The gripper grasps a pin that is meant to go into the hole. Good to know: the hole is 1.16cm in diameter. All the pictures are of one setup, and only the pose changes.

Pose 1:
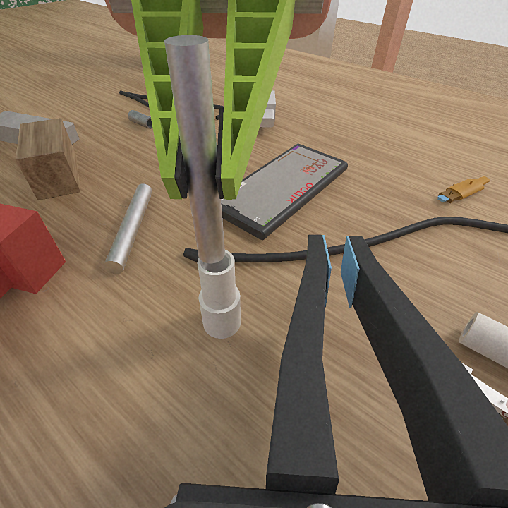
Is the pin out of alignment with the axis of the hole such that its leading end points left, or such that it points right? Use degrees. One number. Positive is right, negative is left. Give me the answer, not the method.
0
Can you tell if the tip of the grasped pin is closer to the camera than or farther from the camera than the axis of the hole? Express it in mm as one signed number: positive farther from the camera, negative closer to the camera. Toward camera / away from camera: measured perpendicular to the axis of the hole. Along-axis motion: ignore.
1
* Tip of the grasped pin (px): (211, 253)
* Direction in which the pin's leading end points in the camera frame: [0.00, 0.71, 0.70]
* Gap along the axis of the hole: 4 mm

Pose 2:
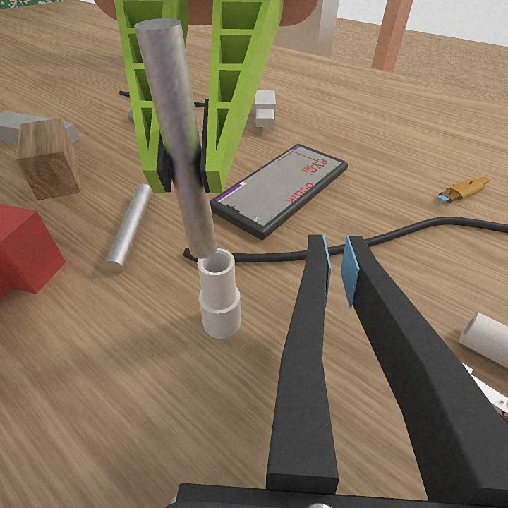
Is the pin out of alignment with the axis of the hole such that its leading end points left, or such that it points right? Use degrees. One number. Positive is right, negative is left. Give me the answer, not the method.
3
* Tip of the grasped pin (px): (203, 248)
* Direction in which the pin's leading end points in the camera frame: [0.03, 0.69, 0.72]
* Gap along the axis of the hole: 8 mm

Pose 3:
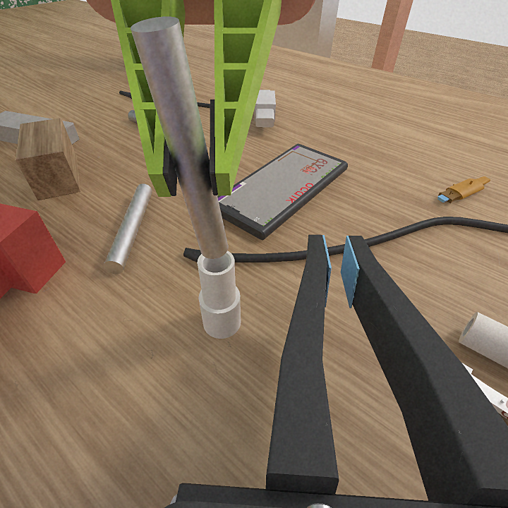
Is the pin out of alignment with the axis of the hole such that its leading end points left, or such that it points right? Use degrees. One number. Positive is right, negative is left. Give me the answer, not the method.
6
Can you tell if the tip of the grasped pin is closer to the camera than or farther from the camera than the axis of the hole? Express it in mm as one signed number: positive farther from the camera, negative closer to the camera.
-2
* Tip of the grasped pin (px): (214, 248)
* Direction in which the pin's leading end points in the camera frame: [0.09, 0.65, 0.75]
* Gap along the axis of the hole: 9 mm

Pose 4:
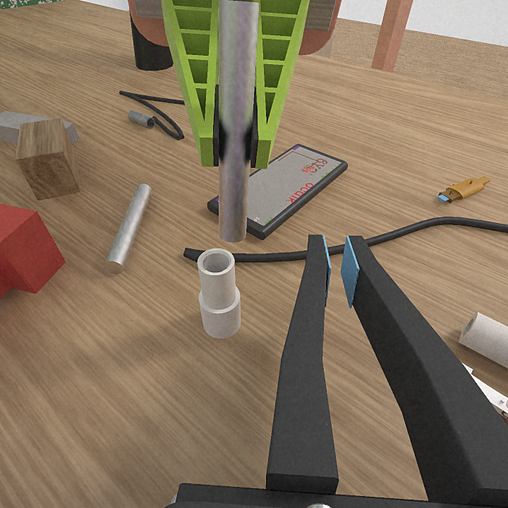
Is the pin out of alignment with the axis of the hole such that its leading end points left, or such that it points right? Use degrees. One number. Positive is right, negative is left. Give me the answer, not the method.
-4
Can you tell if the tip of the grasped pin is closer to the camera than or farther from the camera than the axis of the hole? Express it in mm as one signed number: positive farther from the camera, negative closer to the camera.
4
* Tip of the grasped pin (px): (232, 234)
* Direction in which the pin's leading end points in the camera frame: [-0.06, 0.81, 0.59]
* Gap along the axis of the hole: 11 mm

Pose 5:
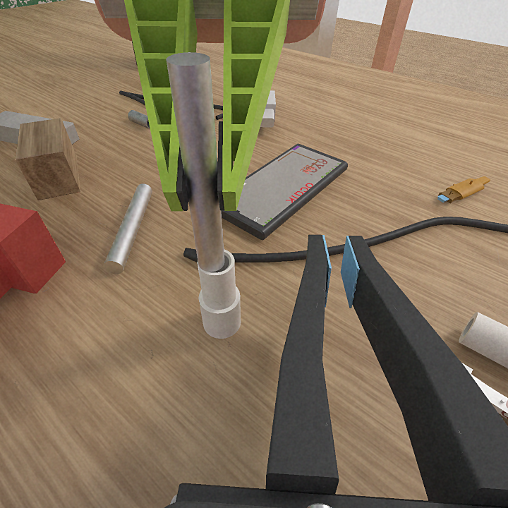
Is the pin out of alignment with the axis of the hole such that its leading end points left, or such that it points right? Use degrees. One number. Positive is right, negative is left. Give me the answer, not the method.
0
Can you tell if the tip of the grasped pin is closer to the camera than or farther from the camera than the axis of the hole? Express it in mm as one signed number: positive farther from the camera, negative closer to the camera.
0
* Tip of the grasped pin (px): (211, 261)
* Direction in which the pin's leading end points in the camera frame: [-0.01, 0.70, 0.72]
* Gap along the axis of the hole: 0 mm

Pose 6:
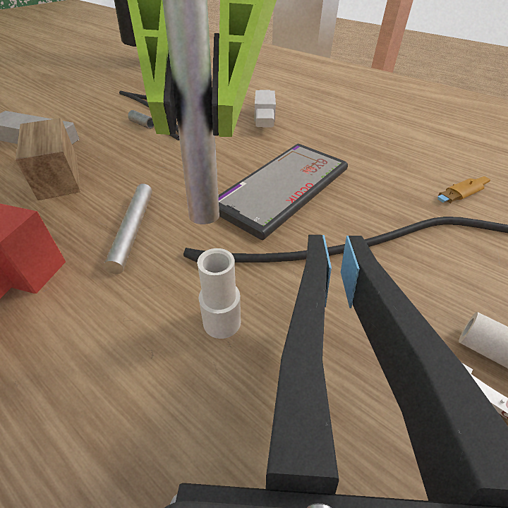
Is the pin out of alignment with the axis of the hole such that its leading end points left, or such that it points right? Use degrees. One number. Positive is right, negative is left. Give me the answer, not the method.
-1
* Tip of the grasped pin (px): (204, 216)
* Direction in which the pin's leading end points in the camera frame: [-0.02, 0.78, 0.62]
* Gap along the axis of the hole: 25 mm

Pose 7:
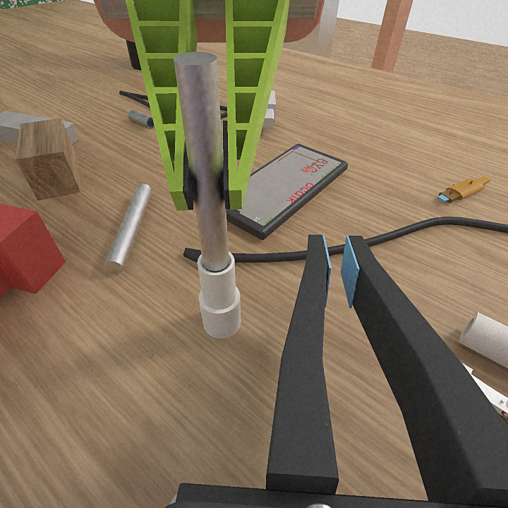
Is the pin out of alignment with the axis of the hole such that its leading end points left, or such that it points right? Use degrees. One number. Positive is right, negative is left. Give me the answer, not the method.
0
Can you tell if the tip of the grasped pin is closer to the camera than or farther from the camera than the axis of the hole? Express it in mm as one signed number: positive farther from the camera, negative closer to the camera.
0
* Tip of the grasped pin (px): (215, 260)
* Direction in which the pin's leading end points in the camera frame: [-0.01, 0.70, 0.72]
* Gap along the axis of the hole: 0 mm

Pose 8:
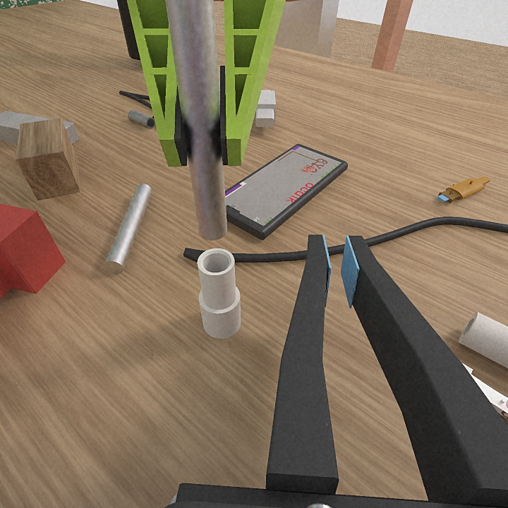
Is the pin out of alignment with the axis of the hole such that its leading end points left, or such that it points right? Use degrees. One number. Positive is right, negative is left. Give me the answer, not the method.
0
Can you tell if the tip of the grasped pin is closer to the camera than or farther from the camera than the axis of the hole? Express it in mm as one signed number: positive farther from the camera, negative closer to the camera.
0
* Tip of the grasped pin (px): (212, 230)
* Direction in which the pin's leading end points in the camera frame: [-0.01, 0.70, 0.72]
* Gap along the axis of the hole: 18 mm
